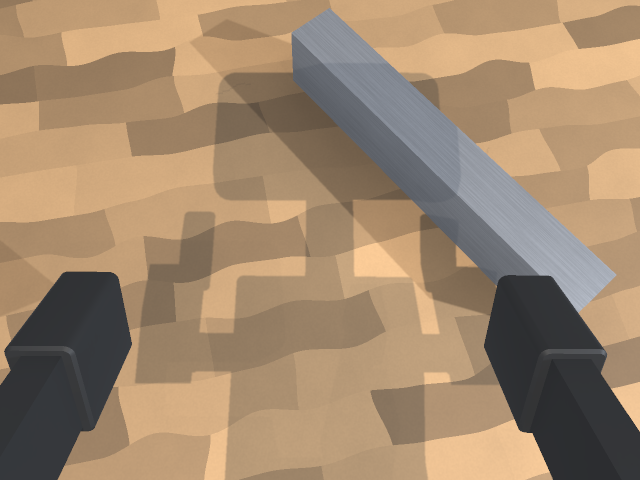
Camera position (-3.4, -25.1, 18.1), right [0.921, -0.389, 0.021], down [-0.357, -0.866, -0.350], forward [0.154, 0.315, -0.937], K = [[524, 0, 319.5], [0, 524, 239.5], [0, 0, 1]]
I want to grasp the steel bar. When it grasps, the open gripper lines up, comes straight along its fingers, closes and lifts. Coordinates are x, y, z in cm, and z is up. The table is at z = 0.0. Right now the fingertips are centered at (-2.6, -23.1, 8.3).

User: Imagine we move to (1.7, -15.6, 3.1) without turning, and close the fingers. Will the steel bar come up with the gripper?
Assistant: No

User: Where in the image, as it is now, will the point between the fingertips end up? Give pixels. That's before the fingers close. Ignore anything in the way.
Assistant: (340, 97)

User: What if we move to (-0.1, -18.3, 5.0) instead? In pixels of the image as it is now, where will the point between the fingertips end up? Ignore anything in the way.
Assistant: (326, 151)

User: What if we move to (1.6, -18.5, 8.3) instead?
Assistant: (403, 61)
